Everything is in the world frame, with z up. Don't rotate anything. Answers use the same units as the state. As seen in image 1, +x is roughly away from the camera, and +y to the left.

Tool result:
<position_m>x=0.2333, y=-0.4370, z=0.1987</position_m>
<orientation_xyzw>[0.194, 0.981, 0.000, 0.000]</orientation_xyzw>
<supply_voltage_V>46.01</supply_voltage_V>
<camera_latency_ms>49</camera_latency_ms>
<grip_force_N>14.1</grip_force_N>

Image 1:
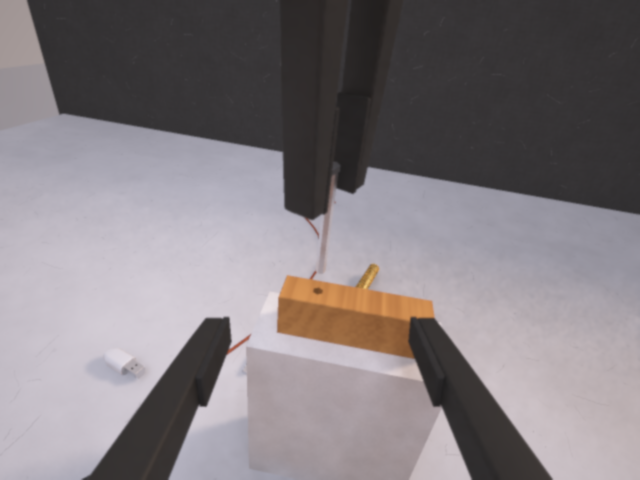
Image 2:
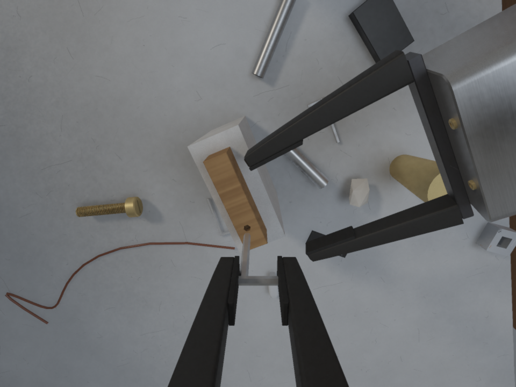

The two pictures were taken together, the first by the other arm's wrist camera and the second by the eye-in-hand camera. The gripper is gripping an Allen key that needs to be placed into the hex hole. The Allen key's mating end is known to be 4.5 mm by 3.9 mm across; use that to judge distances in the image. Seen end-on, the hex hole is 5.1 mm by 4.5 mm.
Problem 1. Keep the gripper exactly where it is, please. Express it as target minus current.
x=0.0000, y=0.0000, z=0.0000
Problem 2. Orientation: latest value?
[0.194, 0.981, 0.000, 0.000]
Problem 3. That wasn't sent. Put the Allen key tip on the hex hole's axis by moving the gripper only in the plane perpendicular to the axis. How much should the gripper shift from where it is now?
x=0.0005, y=0.0001, z=0.0000
